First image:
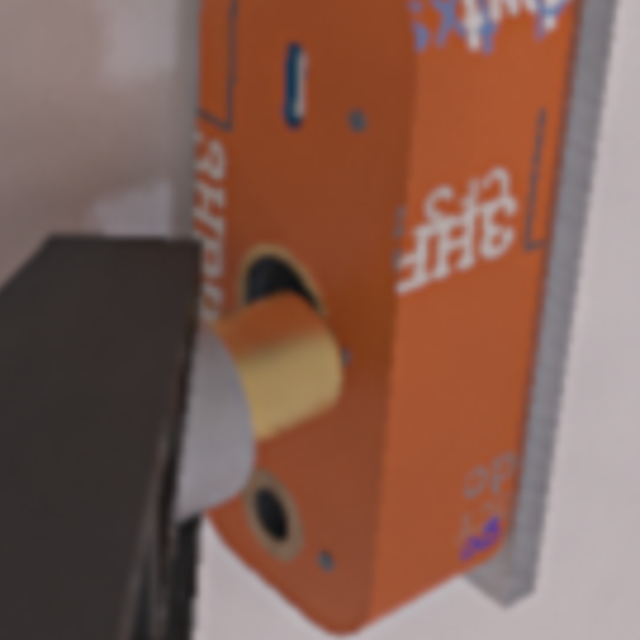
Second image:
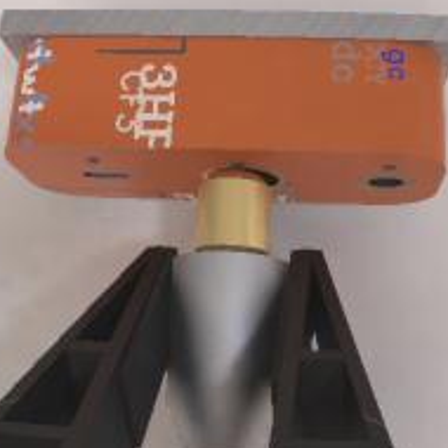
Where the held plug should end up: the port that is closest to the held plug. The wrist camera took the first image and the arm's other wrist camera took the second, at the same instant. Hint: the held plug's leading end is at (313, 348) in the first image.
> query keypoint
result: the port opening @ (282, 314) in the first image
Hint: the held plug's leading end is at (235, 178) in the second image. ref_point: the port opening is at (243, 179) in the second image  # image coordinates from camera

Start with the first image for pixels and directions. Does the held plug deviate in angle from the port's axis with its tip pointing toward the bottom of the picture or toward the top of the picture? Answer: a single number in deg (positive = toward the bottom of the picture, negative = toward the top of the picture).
0
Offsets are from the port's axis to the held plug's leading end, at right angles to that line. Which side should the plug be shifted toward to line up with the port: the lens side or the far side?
the far side
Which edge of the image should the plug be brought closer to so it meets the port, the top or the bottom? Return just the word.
top
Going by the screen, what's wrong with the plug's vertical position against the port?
It's low
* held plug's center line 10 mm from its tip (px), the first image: (226, 383)
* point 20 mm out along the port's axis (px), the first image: (104, 381)
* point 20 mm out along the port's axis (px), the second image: (238, 296)
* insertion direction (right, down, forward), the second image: [0.01, -0.95, 0.33]
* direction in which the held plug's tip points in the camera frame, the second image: [0.01, -0.95, 0.33]
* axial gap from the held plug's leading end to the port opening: 2.0 mm
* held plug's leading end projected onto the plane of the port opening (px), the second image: (236, 166)
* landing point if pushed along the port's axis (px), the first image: (330, 341)
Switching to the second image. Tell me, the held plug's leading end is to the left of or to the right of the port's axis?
left
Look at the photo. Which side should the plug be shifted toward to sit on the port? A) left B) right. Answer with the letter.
B
